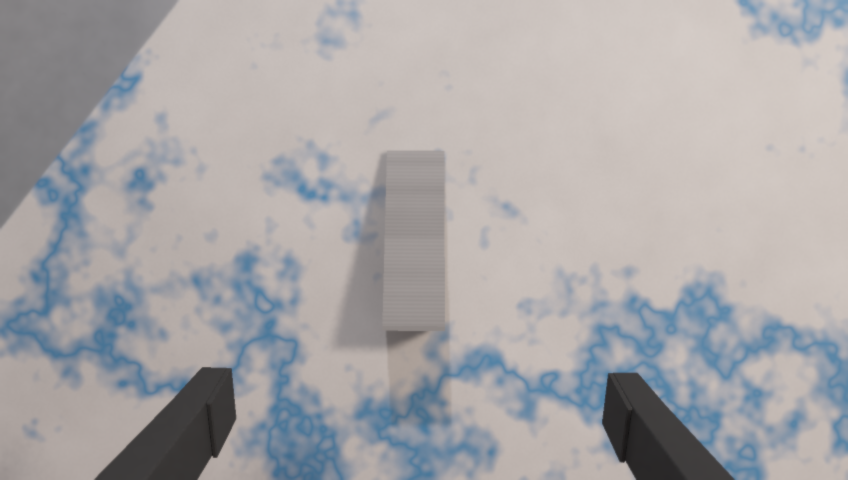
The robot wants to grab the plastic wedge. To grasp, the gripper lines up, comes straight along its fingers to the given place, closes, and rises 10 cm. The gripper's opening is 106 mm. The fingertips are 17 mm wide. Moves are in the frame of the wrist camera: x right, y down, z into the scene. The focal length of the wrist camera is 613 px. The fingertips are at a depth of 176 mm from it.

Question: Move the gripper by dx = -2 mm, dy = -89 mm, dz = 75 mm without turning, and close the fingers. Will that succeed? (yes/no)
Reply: no

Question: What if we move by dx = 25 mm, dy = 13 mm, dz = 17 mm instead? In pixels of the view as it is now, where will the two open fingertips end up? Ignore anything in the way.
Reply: [329, 420] and [666, 424]
